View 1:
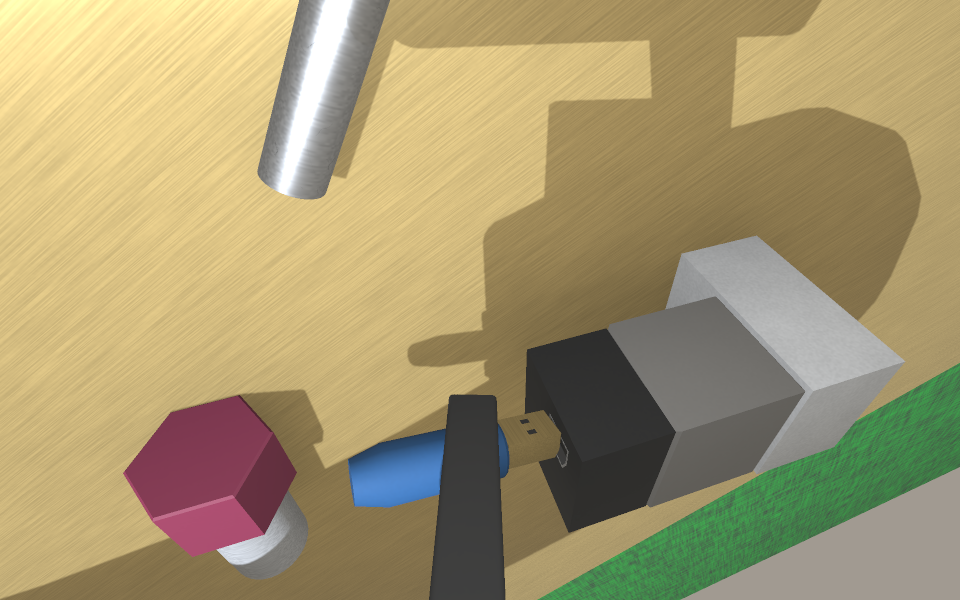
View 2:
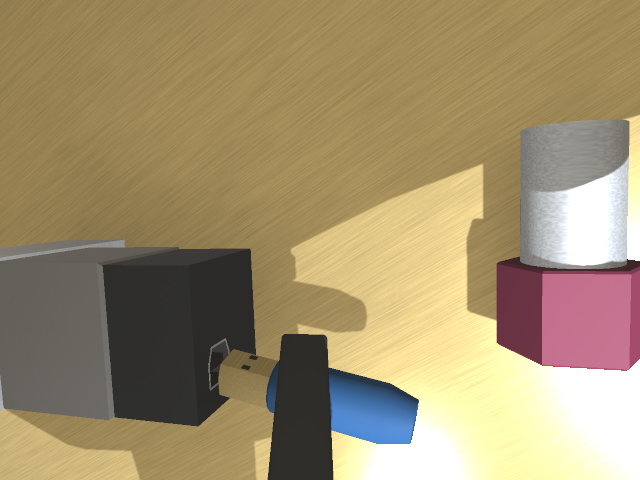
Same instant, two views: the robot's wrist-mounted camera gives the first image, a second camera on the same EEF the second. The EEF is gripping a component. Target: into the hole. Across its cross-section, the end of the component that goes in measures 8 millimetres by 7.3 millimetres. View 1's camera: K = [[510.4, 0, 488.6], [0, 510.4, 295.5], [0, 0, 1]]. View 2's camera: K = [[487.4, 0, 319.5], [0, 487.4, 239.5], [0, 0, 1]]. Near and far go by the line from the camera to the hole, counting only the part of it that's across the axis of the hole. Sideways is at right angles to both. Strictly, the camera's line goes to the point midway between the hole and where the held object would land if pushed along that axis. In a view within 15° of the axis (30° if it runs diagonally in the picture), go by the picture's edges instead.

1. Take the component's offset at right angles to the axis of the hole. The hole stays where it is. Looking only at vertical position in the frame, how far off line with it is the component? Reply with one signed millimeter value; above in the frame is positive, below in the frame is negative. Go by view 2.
-1.4 mm

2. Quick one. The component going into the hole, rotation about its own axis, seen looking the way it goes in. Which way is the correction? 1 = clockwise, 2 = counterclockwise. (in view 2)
1

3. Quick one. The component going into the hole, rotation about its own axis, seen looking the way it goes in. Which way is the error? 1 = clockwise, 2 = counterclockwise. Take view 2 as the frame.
2

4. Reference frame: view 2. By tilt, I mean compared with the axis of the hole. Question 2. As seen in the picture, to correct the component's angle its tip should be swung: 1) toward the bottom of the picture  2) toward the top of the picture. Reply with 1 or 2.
1

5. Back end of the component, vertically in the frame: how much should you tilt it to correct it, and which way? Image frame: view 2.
10°, up

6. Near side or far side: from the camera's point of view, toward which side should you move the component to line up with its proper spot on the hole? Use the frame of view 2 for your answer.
Near side

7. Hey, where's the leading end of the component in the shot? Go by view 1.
(551, 434)

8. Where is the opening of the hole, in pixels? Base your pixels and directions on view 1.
(557, 443)

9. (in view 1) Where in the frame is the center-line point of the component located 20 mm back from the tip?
(461, 456)

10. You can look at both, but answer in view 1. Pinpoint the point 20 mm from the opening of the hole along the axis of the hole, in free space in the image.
(467, 471)

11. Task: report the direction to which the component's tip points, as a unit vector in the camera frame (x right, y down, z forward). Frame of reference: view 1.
[0.93, -0.12, 0.34]

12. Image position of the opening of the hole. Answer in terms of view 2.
(219, 362)

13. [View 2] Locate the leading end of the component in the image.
(226, 369)

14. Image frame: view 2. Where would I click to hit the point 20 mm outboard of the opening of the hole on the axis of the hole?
(306, 368)

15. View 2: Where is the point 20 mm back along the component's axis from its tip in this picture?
(311, 393)

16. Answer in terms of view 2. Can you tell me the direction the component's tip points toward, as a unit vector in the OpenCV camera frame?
[-0.94, -0.17, 0.29]

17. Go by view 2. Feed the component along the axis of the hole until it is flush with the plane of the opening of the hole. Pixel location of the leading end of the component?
(222, 369)

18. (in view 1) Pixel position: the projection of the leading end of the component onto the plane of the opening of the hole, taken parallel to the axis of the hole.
(555, 433)
